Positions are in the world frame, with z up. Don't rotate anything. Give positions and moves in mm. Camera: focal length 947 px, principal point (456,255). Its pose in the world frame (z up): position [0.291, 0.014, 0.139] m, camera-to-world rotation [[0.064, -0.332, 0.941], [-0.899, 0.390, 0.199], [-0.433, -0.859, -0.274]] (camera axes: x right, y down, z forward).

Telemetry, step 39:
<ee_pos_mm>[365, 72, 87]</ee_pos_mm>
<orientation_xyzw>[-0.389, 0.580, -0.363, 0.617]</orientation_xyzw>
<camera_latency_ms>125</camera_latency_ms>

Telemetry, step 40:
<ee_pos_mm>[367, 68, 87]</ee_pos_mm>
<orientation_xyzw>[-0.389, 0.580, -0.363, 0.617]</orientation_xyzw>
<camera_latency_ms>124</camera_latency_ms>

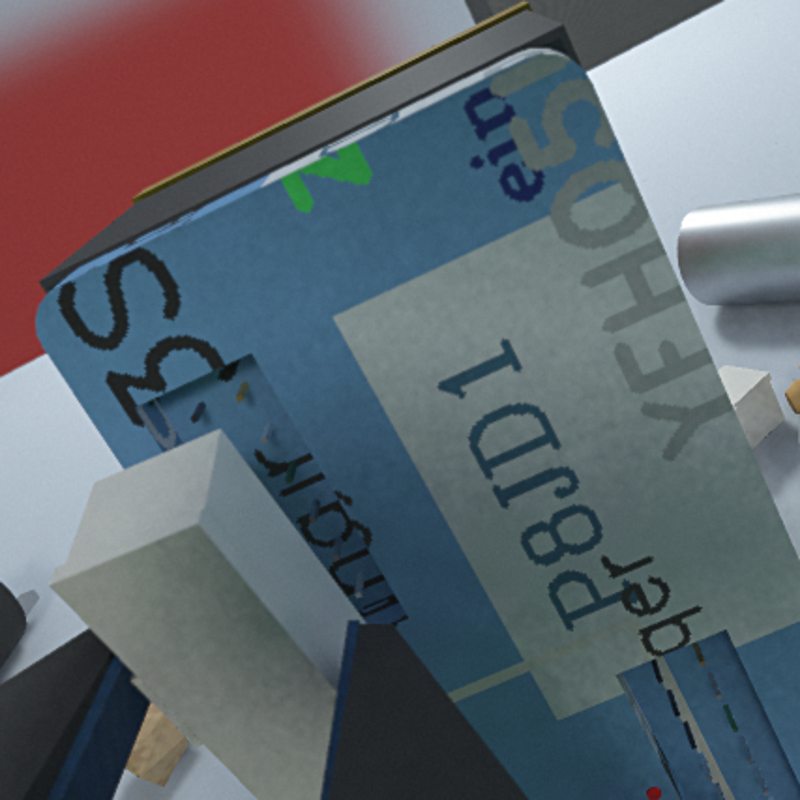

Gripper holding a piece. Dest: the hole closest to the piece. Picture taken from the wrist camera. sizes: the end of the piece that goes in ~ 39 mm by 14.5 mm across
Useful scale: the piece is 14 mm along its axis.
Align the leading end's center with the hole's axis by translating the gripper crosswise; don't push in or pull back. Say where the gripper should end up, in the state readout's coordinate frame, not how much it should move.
[367, 67, 88]
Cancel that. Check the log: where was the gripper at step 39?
[365, 72, 87]
